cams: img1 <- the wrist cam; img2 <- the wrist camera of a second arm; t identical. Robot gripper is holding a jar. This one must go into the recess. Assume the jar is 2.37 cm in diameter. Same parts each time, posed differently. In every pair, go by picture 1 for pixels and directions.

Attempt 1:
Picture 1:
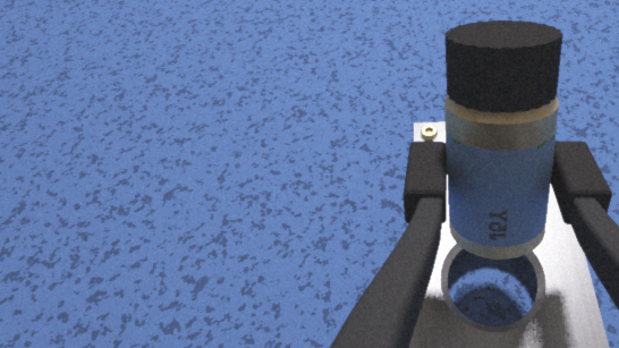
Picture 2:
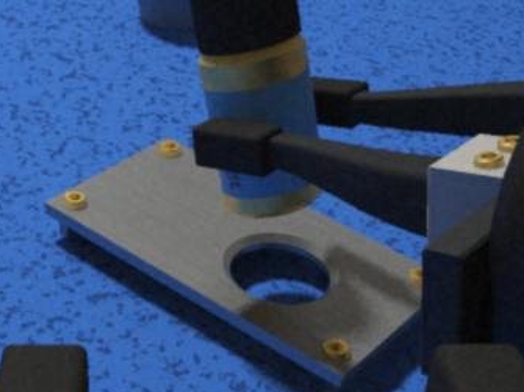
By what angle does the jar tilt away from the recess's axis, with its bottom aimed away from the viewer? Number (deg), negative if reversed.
-21
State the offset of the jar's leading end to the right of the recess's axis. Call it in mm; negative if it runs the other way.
-1
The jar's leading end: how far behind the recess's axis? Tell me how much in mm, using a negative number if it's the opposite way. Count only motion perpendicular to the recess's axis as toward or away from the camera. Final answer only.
+5
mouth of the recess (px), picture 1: [492, 277]
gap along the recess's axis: 16 mm

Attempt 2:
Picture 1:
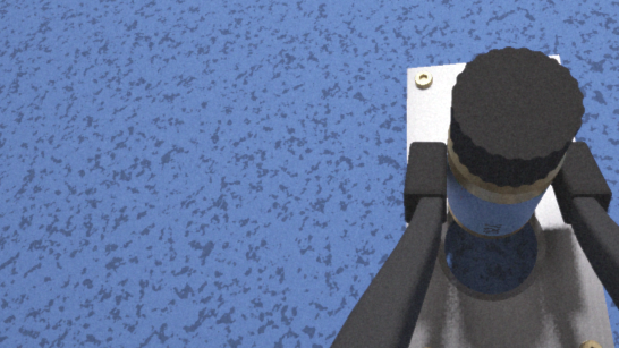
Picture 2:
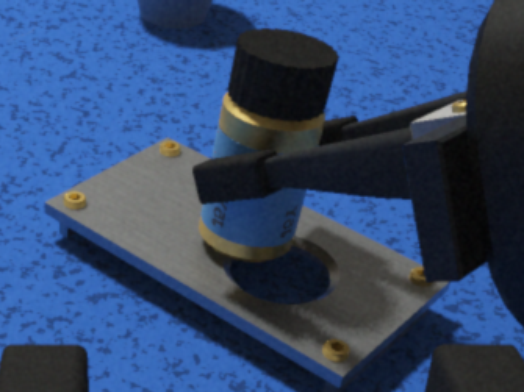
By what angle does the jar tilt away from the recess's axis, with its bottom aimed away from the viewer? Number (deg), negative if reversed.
0
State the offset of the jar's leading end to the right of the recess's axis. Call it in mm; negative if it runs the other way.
0
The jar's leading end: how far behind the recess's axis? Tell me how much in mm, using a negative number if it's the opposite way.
+12
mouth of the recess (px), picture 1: [490, 243]
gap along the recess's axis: 1 mm
